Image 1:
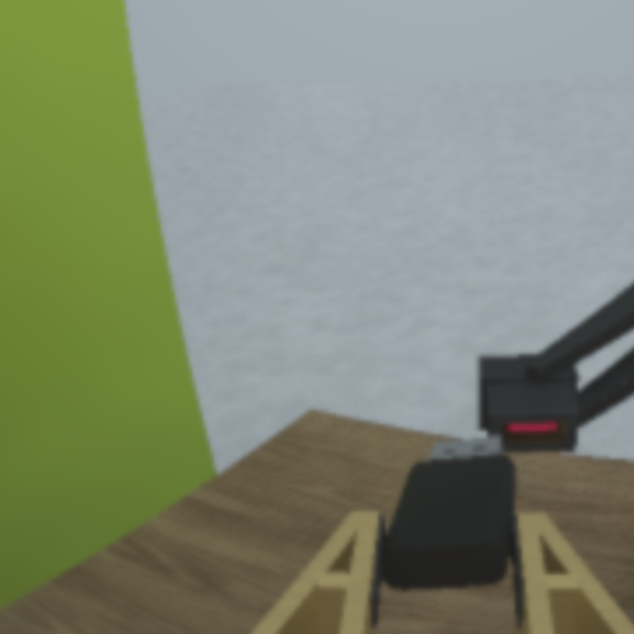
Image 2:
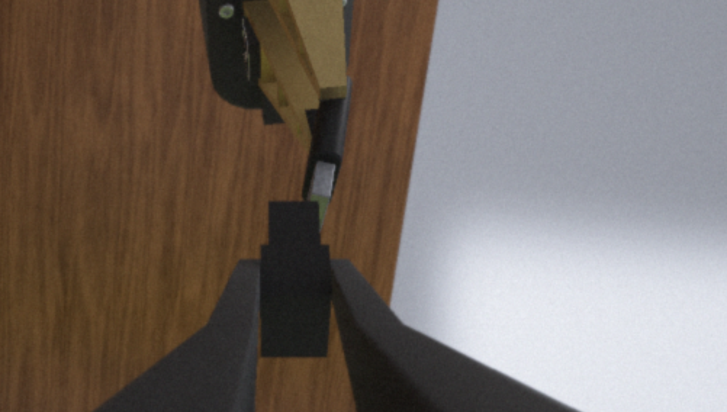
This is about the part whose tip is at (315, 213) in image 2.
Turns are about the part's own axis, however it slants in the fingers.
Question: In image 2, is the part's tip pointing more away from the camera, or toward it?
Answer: Toward
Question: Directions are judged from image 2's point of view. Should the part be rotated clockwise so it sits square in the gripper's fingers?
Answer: No
